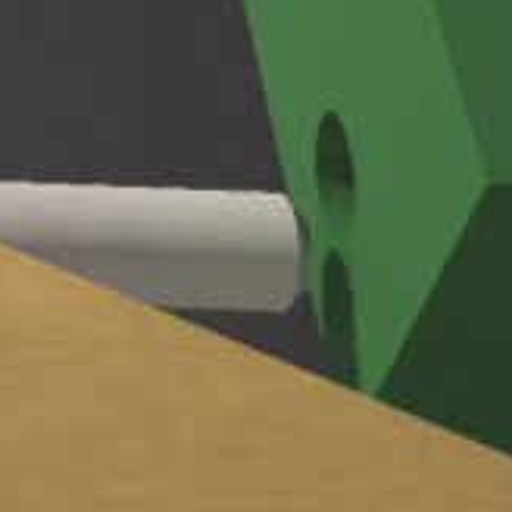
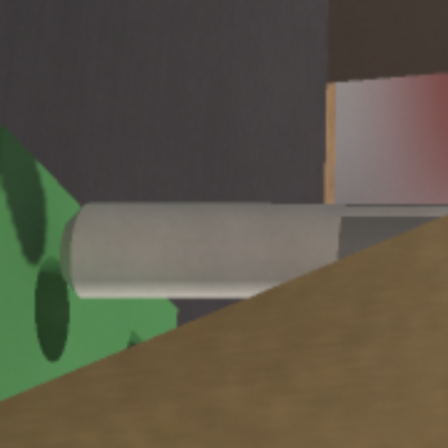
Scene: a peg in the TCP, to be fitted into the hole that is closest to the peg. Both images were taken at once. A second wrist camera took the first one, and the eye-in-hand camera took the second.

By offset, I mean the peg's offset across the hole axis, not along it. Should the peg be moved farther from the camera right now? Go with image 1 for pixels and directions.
No

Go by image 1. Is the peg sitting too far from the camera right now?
Yes

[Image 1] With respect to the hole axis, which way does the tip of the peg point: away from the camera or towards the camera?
Away

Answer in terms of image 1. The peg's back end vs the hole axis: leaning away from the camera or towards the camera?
Towards

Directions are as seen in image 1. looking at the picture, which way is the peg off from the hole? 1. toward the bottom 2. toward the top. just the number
1

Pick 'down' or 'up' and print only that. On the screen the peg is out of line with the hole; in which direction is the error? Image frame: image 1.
down

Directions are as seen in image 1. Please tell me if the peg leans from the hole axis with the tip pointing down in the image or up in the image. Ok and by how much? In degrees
Down, 4°

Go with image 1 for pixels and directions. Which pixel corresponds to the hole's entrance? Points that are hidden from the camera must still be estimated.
(334,178)

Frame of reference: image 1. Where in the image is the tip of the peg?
(299,253)

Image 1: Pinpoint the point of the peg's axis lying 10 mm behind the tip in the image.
(116,245)

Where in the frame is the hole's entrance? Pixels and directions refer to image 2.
(52,308)

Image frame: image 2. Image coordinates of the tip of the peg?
(70,250)

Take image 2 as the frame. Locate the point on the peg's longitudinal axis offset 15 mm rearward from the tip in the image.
(289,250)

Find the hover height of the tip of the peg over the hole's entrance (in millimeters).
1.9 mm

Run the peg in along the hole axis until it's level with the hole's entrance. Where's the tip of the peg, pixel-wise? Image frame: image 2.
(42,253)

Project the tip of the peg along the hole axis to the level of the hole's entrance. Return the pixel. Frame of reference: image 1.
(334,252)

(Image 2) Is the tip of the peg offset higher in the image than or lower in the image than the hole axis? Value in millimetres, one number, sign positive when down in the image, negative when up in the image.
-3.9

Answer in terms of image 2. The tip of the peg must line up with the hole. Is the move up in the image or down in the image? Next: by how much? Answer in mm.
Down, 3.9 mm
